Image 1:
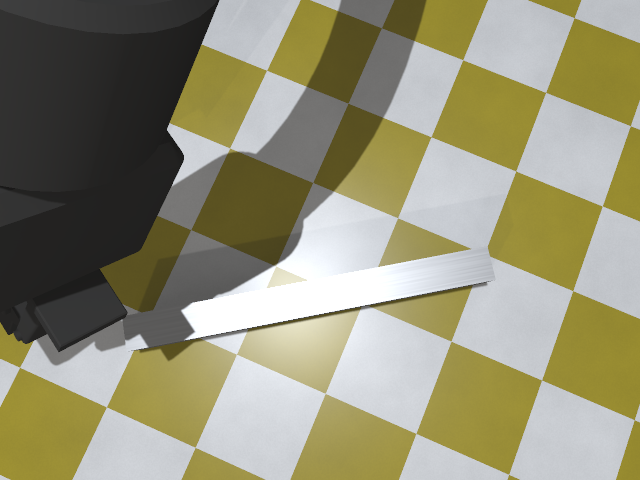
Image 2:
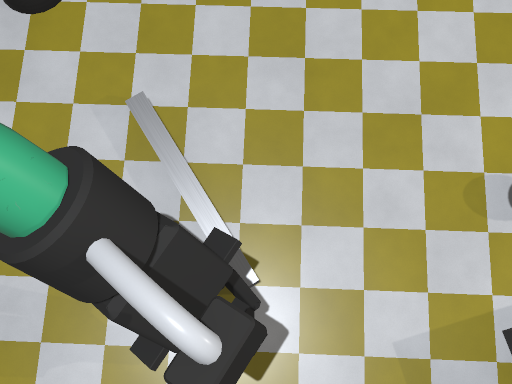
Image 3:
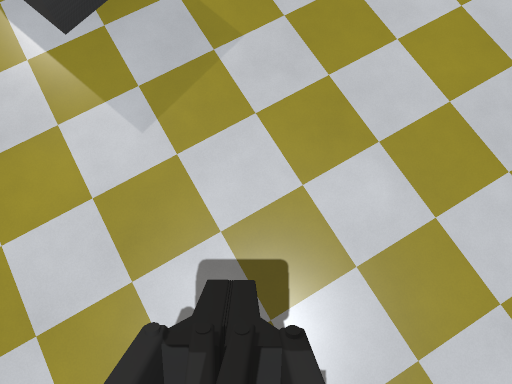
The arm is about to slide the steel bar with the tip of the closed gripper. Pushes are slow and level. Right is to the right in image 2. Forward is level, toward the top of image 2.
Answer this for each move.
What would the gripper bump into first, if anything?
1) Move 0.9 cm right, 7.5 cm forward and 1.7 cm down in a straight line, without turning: Nothing
